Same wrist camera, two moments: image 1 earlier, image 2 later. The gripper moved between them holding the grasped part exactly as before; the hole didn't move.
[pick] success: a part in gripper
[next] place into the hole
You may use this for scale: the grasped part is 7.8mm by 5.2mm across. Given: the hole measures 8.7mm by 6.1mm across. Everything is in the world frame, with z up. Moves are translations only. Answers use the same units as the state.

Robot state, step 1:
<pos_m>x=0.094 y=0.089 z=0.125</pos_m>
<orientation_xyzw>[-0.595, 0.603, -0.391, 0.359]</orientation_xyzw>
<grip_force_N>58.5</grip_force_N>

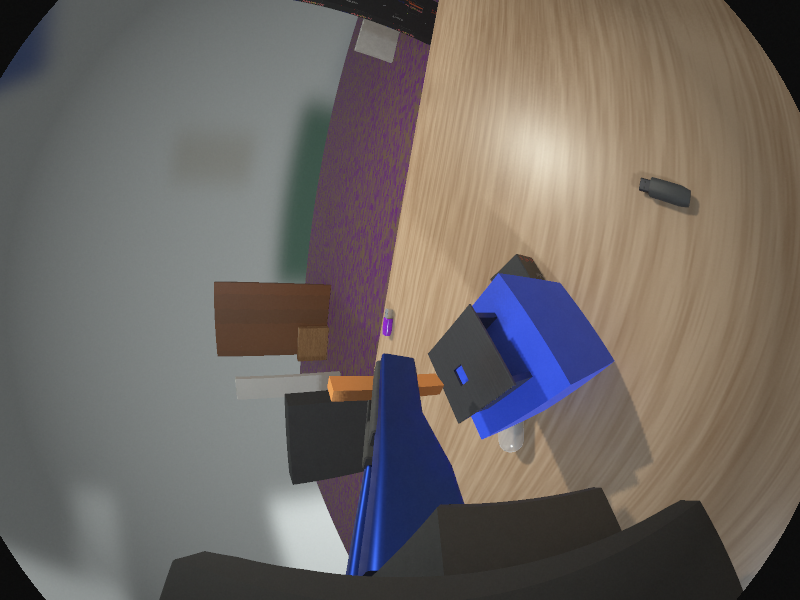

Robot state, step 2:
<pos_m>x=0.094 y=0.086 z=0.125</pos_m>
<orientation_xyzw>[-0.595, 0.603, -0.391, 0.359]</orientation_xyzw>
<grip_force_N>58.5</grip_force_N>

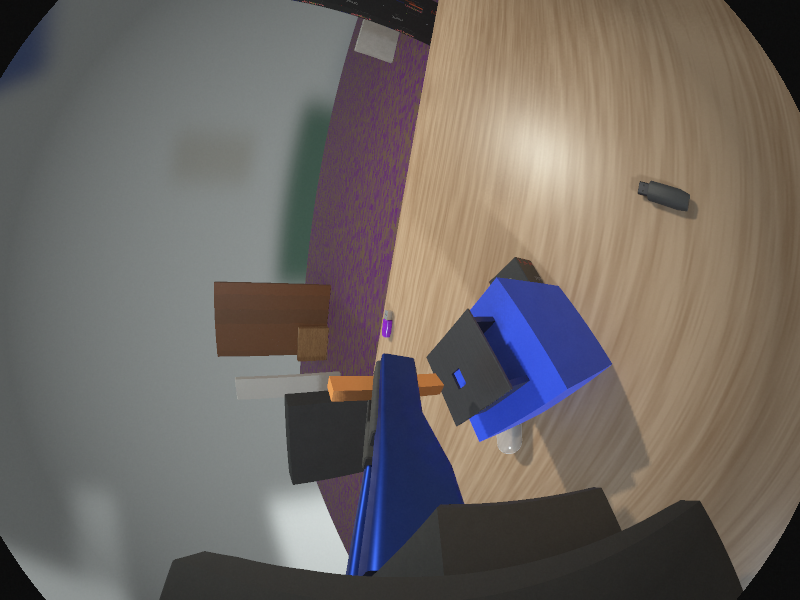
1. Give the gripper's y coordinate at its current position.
0.086 m
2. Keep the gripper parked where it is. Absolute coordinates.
x=0.094 y=0.086 z=0.125
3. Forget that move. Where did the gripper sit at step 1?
x=0.094 y=0.089 z=0.125
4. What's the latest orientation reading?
[-0.595, 0.603, -0.391, 0.359]
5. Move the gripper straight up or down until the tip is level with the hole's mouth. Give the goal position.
x=0.094 y=0.086 z=0.109
